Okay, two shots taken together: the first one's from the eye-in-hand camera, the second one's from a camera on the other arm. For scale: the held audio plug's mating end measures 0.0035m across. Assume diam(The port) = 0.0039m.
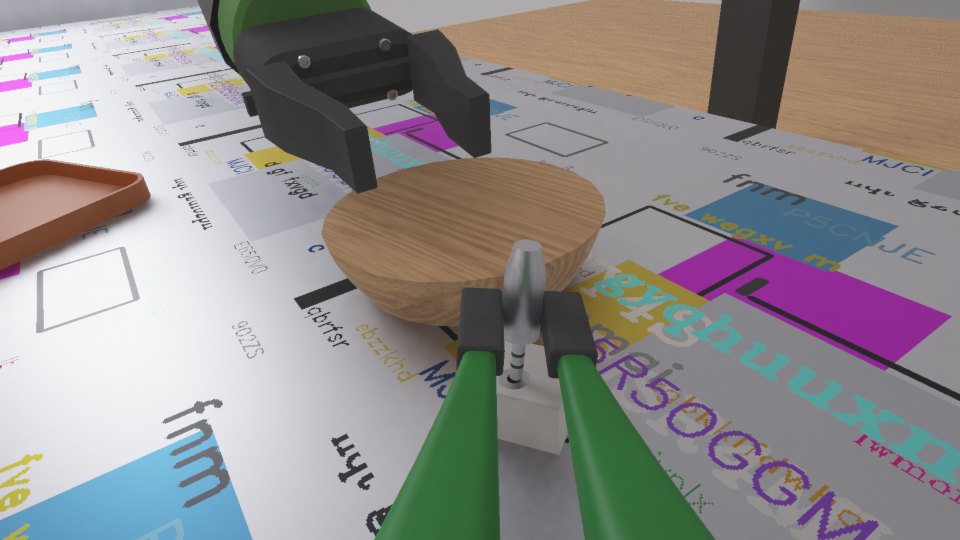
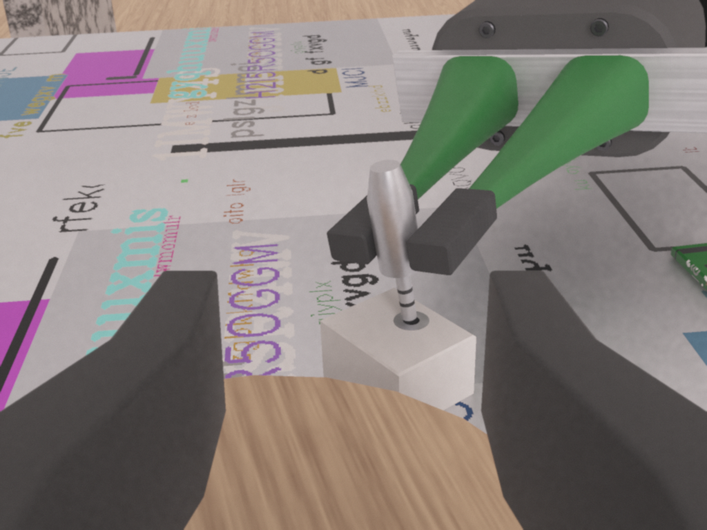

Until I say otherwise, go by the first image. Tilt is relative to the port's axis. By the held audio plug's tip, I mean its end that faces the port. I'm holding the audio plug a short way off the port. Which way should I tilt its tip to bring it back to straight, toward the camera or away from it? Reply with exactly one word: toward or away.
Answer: away

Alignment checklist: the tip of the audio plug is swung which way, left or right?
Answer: left

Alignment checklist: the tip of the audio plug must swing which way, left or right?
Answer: right
